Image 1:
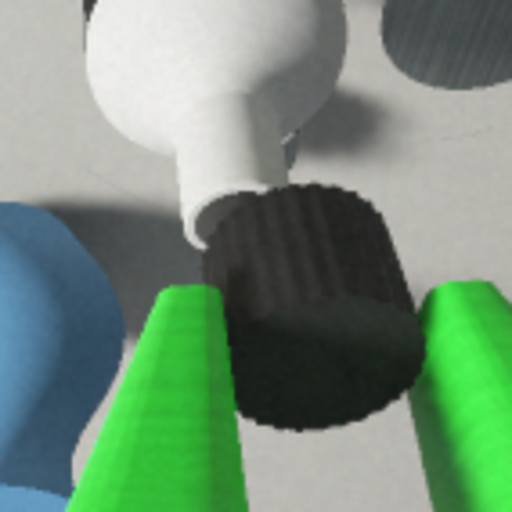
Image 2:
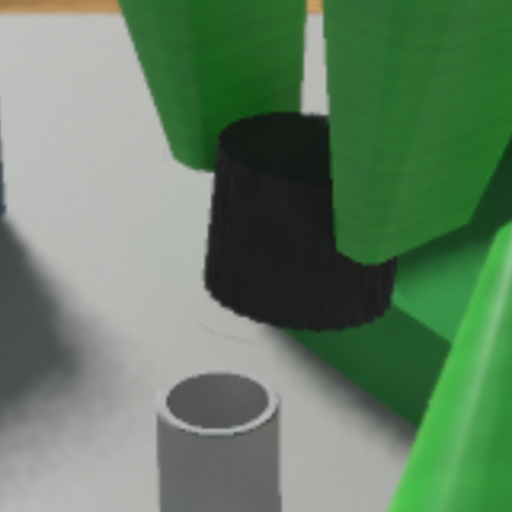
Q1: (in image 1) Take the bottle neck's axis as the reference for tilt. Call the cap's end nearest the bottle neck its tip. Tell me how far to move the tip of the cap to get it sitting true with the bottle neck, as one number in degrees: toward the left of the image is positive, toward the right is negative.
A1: -2°
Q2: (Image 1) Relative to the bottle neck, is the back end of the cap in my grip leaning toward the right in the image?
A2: Yes
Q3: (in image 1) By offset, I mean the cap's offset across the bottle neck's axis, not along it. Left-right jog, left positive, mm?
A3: 5 mm
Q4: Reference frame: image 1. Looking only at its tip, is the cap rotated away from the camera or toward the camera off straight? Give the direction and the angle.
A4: Away from the camera, 8°
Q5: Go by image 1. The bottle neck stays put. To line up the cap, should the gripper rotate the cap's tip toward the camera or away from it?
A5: Rotate the tip 8° toward the camera.
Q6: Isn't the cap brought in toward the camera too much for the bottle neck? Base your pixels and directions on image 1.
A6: Yes
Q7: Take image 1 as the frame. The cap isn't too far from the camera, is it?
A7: No, it isn't.
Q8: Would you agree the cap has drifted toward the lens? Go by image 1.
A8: Yes
